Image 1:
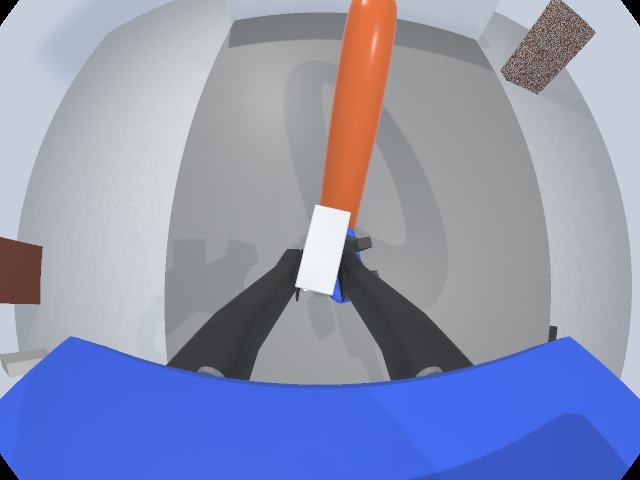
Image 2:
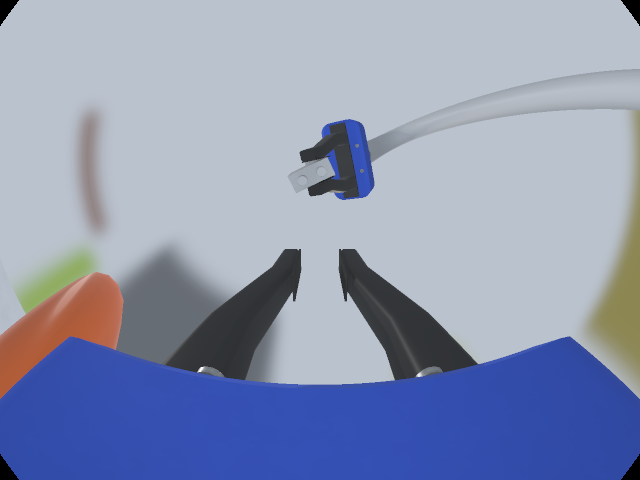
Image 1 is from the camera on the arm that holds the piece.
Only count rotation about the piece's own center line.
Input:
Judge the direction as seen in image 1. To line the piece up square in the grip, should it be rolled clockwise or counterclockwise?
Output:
counterclockwise
